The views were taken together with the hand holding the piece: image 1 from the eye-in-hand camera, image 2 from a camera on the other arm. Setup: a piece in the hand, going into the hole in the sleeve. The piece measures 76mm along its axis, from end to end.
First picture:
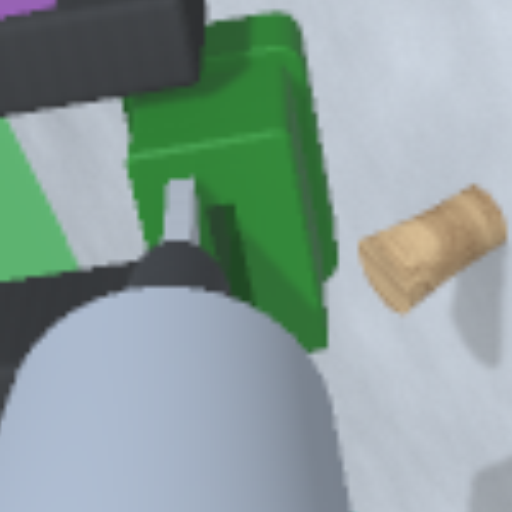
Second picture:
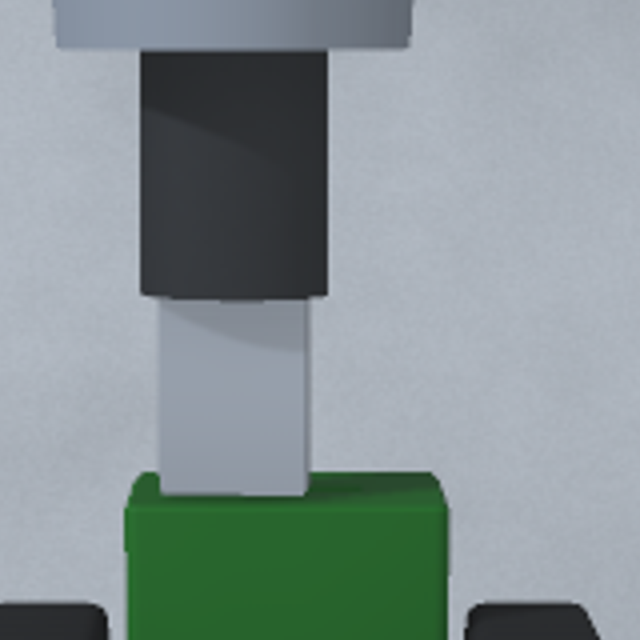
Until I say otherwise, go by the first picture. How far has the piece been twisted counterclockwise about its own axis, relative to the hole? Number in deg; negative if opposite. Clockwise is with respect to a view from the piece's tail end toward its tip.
-7
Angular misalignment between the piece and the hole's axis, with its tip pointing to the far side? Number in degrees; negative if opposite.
0
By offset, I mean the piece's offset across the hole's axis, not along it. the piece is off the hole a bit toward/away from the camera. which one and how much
toward, 2.8 mm
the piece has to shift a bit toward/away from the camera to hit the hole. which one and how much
away, 2.8 mm
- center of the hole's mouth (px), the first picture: (230, 258)
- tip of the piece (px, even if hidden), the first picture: (186, 229)
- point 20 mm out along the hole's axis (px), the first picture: (228, 386)
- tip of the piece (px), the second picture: (234, 492)
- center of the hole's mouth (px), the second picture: (287, 488)
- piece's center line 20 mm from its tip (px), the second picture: (233, 201)
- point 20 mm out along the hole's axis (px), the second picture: (287, 203)
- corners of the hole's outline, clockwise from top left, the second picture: (212, 485), (361, 485), (362, 491), (211, 491)
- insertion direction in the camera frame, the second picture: [0.00, 0.99, 0.14]
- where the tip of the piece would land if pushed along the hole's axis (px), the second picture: (234, 496)
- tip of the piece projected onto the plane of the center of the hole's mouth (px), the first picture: (186, 227)
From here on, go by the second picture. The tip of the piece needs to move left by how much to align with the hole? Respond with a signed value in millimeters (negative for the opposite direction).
-3.6
